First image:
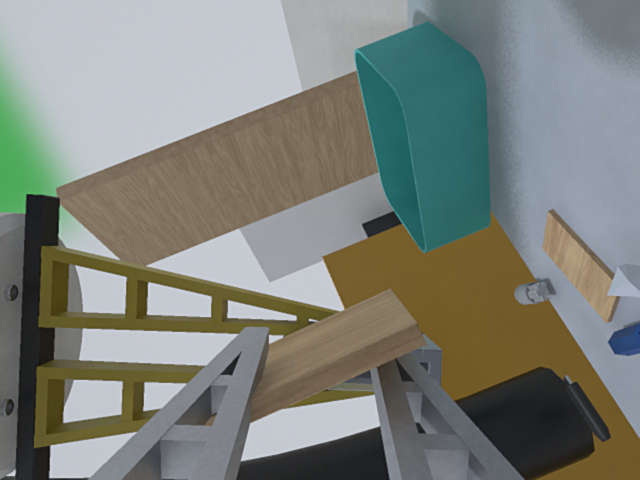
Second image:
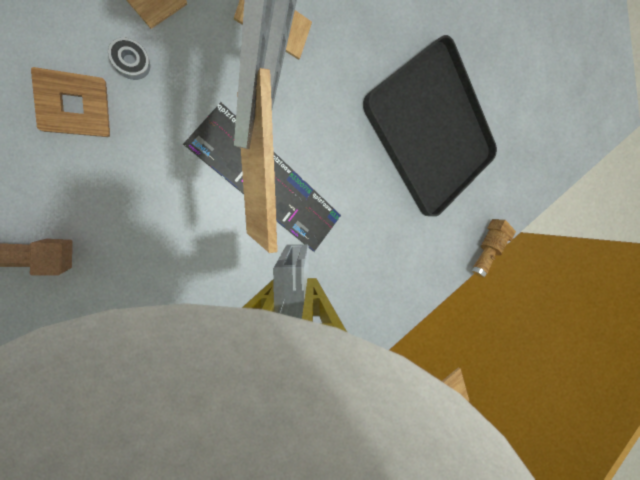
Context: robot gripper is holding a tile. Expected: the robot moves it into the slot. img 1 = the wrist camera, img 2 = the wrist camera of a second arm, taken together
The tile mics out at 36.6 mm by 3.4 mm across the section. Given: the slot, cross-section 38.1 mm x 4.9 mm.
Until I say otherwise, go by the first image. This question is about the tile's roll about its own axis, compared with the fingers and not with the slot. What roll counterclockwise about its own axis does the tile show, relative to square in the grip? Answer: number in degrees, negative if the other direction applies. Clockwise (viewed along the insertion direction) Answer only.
27
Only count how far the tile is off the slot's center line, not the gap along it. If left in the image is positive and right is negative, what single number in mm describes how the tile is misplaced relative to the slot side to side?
+8.6 mm
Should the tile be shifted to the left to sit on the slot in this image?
No
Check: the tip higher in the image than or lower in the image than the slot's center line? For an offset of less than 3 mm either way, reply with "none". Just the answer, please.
Higher
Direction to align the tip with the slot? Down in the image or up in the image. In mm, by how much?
14.0 mm down
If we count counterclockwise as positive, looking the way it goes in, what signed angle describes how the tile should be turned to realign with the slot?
-27°
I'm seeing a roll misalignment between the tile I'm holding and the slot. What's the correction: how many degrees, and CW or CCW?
27° CW
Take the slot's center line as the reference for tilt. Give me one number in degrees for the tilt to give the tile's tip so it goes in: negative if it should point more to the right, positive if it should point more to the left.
+4°
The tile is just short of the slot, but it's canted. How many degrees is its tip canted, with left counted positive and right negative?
-4°
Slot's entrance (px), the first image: (360, 369)
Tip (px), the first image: (330, 323)
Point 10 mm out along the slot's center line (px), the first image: (363, 378)
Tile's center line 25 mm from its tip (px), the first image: (324, 339)
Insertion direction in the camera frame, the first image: [0.00, 0.01, 1.00]
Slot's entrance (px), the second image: (293, 253)
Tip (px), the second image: (260, 241)
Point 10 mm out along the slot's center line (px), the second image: (293, 233)
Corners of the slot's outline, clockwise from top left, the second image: (292, 245), (301, 245), (295, 264), (283, 264)
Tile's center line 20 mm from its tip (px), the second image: (257, 196)
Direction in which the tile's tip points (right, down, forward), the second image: [0.00, 0.97, 0.25]
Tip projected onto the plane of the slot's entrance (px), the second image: (260, 258)
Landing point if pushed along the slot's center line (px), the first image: (329, 319)
